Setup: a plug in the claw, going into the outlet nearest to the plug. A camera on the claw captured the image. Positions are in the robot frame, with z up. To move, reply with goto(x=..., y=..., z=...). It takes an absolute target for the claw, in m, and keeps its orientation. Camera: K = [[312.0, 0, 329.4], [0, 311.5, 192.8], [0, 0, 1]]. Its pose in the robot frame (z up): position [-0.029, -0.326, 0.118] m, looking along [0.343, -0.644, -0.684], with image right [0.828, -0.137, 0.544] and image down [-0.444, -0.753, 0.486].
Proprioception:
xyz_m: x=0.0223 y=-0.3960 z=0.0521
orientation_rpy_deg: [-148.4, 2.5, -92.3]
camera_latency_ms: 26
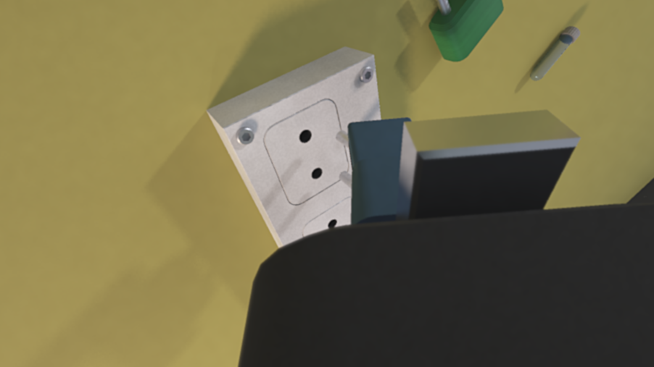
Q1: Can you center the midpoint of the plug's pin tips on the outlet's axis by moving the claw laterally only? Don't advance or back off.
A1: goto(x=0.0138, y=-0.3962, z=0.0521)
